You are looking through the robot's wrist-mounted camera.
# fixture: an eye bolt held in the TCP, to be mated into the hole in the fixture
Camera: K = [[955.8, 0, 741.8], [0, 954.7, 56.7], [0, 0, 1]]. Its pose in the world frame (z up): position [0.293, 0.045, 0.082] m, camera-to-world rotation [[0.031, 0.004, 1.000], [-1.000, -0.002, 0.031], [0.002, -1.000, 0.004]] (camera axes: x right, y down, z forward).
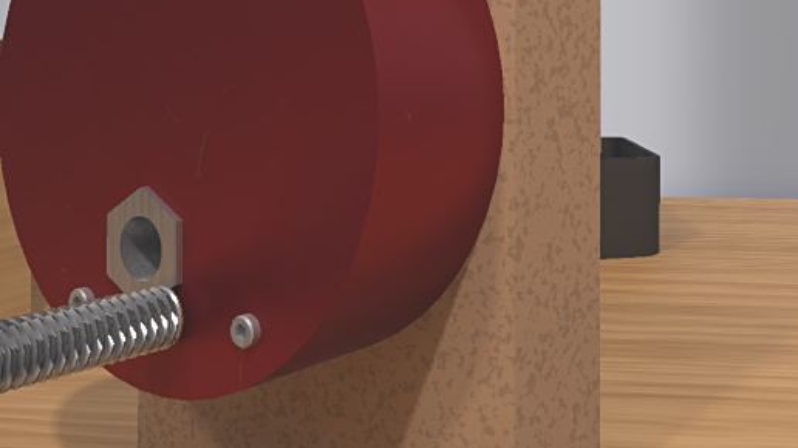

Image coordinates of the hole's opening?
(140, 248)
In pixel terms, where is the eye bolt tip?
(164, 316)
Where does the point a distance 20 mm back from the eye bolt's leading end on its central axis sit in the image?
(23, 350)
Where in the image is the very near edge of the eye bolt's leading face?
(184, 312)
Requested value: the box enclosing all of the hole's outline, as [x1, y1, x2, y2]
[120, 216, 161, 281]
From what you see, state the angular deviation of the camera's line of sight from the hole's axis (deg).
57°
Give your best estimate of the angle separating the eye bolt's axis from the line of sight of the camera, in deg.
57°
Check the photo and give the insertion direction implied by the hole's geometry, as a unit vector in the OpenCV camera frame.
[0.42, 0.00, 0.91]
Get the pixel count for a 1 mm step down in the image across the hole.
6.3
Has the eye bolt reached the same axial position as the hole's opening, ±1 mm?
Yes
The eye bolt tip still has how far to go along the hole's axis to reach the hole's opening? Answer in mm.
0.2 mm
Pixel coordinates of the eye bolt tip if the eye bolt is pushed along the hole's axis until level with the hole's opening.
(165, 316)
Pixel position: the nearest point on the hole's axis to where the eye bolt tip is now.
(139, 248)
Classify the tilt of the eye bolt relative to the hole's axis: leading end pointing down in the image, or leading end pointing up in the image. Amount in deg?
0°
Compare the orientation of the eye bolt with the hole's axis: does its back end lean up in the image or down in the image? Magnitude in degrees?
0°
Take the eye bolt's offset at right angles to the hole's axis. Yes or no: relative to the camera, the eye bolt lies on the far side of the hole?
No
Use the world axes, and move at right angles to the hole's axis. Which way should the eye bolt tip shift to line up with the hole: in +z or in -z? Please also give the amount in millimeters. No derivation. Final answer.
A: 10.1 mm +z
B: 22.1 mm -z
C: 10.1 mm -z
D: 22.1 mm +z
A
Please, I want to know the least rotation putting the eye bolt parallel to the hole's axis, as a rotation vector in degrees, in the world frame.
[0, 0, 0]
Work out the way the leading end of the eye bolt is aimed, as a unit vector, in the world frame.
[0.92, -0.40, -0.01]
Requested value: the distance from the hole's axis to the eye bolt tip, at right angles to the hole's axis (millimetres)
11.8 mm
